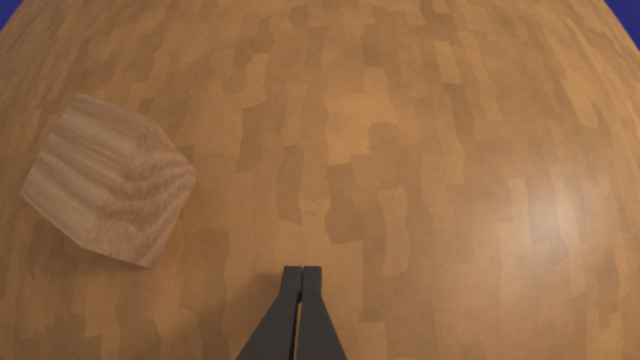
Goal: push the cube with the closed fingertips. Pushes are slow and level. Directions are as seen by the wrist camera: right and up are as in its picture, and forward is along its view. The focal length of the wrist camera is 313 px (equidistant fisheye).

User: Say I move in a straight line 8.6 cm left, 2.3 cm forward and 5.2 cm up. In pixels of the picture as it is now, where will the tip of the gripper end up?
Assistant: [157, 164]

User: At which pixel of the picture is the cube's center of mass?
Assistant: [110, 183]

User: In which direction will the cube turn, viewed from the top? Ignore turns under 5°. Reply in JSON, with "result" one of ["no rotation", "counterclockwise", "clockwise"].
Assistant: {"result": "counterclockwise"}
